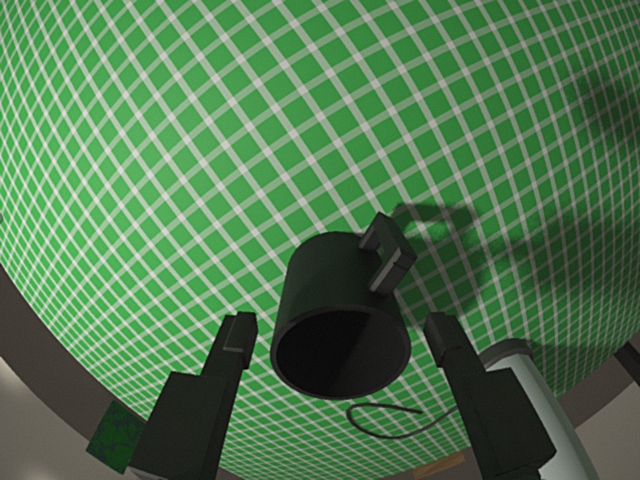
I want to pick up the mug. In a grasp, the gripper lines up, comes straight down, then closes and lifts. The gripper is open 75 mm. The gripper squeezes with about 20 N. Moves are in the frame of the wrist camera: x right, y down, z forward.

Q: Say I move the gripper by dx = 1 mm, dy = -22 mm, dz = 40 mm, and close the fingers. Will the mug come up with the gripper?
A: Yes

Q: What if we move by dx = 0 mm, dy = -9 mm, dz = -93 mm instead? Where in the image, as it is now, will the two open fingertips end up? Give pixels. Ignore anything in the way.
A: (131, 427) and (588, 401)

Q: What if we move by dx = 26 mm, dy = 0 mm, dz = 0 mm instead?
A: (316, 323) and (473, 317)

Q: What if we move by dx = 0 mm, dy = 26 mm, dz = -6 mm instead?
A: (257, 379) and (424, 378)

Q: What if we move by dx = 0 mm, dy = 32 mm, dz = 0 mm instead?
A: (261, 386) and (418, 384)

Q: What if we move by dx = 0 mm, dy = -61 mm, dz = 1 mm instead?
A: (257, 184) and (425, 187)

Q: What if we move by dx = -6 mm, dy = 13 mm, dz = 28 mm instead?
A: (258, 330) and (395, 331)

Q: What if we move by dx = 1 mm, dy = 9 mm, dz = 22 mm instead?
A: (268, 327) and (411, 327)

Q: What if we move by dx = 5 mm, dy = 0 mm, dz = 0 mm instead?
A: (269, 322) and (435, 321)
